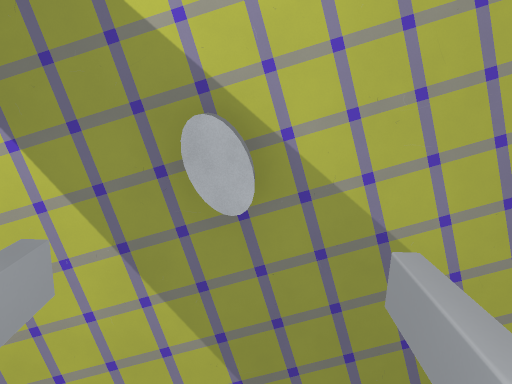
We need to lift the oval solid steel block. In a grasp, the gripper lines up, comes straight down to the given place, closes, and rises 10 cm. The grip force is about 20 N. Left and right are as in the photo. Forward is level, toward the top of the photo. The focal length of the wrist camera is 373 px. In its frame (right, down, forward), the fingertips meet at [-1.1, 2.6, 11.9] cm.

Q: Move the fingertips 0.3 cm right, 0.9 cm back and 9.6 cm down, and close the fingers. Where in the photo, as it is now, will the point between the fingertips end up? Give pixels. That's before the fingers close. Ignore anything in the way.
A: [241, 213]

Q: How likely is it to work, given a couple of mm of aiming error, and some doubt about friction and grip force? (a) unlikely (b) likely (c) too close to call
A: a
